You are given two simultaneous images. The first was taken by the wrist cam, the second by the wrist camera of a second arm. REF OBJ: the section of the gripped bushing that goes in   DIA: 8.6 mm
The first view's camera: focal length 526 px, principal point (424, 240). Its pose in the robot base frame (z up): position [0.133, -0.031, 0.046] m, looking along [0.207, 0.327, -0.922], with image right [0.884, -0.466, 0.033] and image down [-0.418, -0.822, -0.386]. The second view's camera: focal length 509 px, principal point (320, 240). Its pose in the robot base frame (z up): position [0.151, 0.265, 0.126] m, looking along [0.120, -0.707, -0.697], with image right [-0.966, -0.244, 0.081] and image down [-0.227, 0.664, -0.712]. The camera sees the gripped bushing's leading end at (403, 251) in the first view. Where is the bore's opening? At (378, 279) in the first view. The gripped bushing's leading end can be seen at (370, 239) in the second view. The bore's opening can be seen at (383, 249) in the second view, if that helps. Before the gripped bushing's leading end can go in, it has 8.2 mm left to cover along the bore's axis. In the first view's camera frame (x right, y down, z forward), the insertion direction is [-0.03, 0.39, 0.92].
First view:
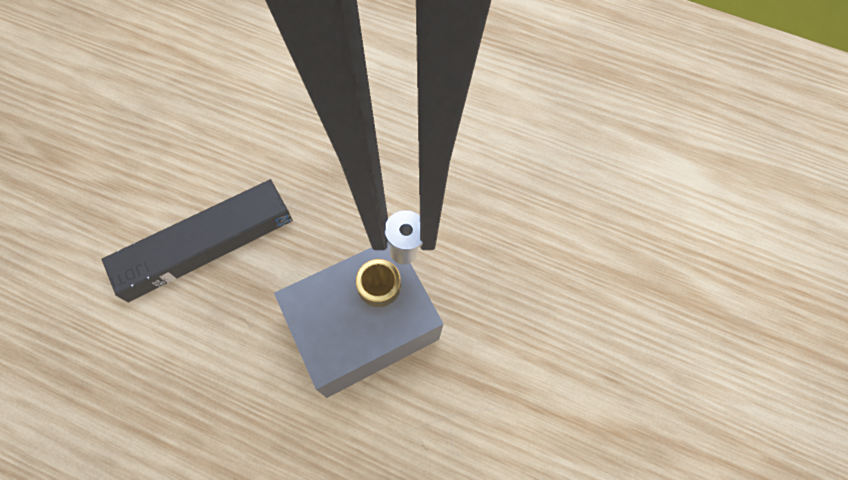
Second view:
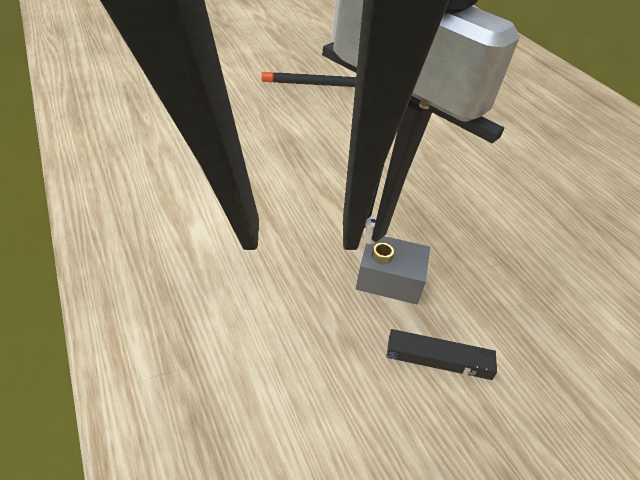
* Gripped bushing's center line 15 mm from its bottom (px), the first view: (405, 231)
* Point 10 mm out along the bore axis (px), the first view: (376, 268)
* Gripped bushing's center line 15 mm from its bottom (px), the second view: (373, 222)
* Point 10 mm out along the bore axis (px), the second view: (386, 239)
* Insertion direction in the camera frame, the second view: [-0.08, 0.71, 0.70]
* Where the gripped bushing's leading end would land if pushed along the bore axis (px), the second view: (368, 248)
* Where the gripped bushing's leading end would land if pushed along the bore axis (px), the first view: (403, 260)

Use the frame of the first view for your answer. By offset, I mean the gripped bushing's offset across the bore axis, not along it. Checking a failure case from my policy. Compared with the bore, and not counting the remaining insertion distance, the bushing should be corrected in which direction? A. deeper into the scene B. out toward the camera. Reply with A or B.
B

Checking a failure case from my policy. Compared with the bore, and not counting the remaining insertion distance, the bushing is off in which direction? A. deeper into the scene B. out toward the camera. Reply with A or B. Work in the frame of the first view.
A

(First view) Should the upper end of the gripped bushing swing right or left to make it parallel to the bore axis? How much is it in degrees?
Left, 3 degrees

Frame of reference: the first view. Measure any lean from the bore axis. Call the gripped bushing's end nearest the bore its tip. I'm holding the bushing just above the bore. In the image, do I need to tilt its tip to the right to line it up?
Yes

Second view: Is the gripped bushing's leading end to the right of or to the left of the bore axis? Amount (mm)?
Left, 10.0 mm

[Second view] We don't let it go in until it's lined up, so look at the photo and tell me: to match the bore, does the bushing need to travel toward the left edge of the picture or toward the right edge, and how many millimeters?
Toward the right edge, 10.0 mm
